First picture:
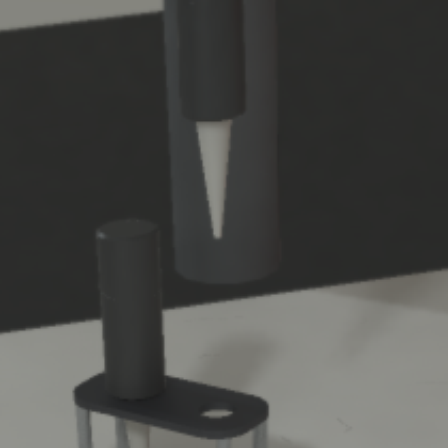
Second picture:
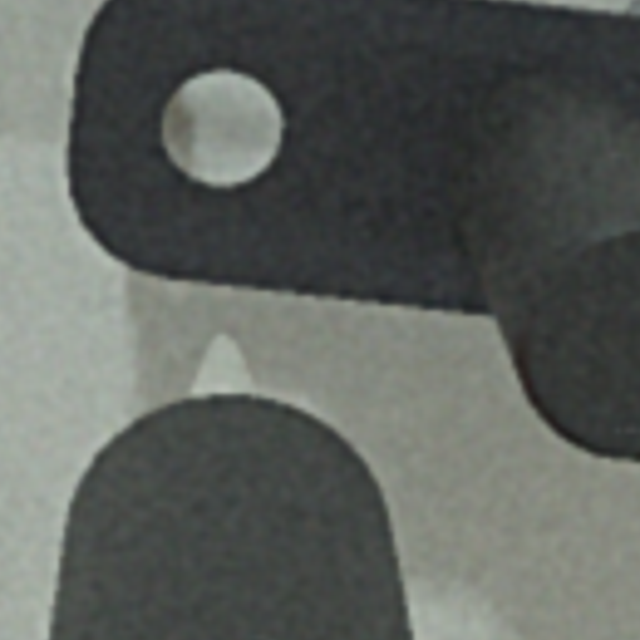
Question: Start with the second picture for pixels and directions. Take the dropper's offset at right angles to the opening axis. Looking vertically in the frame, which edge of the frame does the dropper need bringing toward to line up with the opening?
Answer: The top edge
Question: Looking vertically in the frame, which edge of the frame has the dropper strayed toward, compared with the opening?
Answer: The bottom edge
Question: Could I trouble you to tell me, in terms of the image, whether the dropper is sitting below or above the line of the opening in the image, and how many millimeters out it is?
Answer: Below, 4.3 mm
